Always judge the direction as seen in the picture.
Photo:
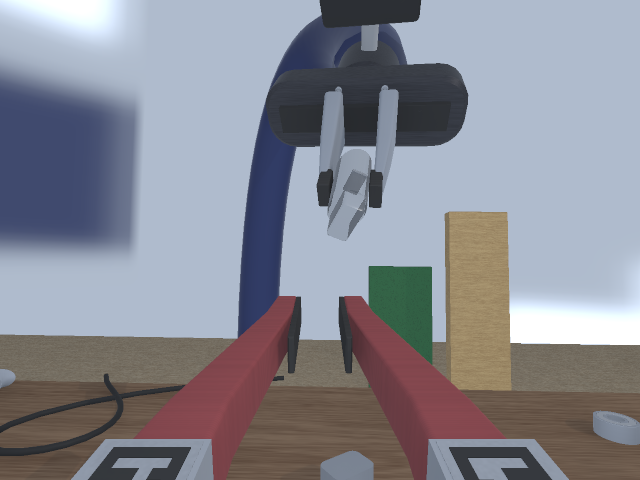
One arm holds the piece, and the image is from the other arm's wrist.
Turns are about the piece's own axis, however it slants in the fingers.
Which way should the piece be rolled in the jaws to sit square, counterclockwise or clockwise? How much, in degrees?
counterclockwise, 26 degrees
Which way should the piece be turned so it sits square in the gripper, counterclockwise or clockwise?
counterclockwise
